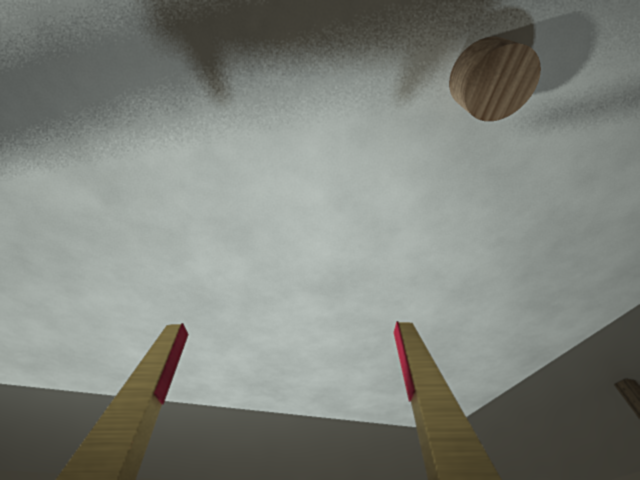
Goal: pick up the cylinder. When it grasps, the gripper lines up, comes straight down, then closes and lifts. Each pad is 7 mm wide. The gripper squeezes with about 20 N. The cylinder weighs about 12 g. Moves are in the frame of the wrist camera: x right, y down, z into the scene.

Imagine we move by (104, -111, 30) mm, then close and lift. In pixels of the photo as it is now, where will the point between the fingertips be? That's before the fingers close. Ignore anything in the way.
(517, 73)

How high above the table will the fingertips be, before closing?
17 mm

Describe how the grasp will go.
It's held firmly, and lifts cleanly.
